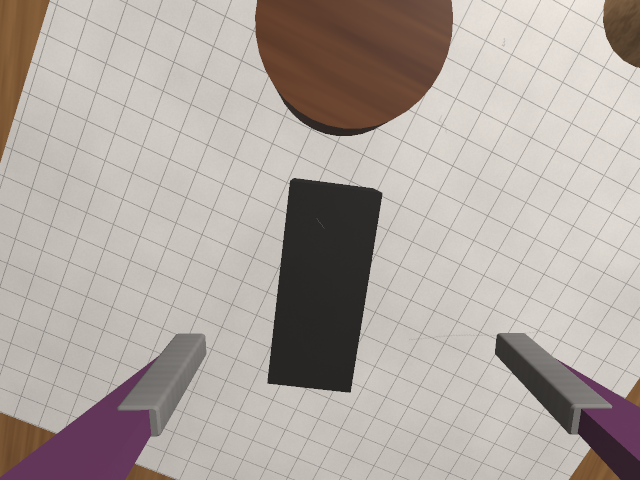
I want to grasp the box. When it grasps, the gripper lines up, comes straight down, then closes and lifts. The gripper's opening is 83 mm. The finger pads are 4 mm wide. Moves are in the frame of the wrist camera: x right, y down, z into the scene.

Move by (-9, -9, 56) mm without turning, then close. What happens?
It's held firmly, and lifts cleanly.
